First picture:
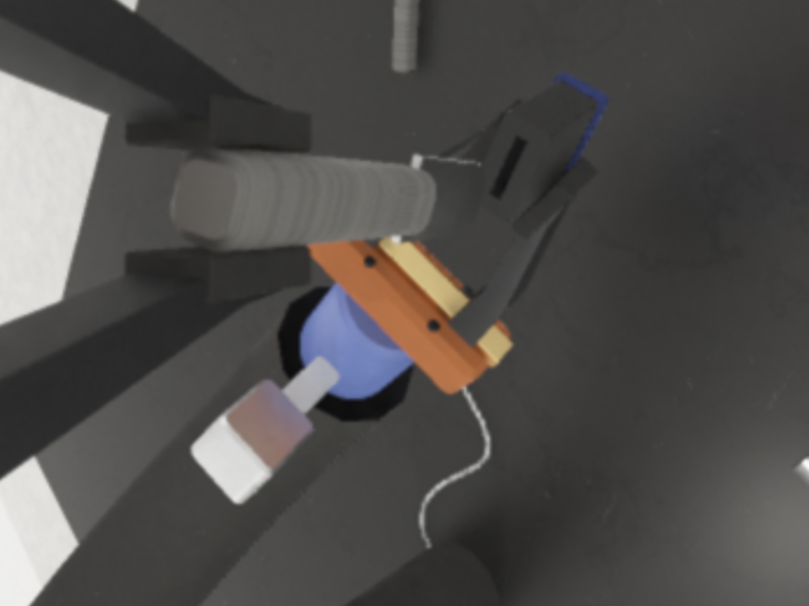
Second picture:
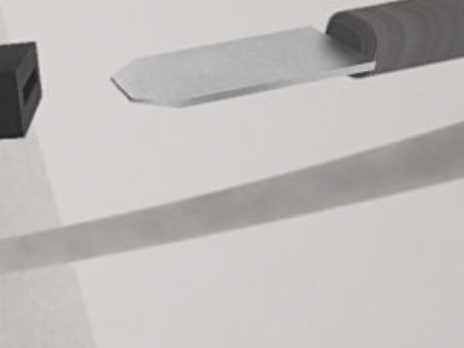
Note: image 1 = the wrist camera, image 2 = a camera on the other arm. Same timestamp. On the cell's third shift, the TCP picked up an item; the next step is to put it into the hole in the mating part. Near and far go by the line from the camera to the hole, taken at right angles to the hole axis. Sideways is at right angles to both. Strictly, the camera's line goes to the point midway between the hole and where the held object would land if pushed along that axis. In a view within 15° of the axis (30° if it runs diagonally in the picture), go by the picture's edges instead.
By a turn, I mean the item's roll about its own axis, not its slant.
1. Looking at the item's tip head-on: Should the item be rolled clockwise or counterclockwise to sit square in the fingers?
Clockwise
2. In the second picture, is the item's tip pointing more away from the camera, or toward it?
Toward
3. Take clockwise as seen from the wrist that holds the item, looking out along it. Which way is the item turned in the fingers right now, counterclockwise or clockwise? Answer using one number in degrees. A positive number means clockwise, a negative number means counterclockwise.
16
